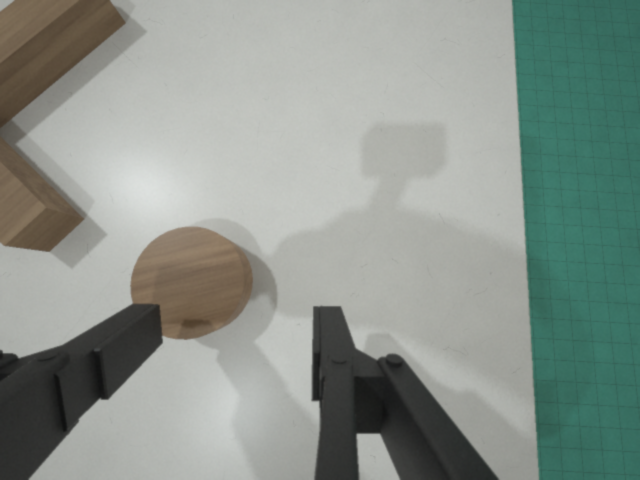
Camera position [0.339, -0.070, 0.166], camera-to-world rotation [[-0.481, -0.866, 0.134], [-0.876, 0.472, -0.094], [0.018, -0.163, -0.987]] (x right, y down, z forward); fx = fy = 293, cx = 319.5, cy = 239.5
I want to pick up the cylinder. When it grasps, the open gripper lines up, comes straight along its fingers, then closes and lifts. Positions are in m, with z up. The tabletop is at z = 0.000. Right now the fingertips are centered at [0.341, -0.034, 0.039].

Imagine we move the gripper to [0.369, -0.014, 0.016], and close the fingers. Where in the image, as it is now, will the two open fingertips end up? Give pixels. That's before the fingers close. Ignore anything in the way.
[125, 287] and [251, 289]

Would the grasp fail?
No.

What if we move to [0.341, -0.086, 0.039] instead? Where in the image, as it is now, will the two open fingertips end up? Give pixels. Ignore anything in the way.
[271, 264] and [415, 266]
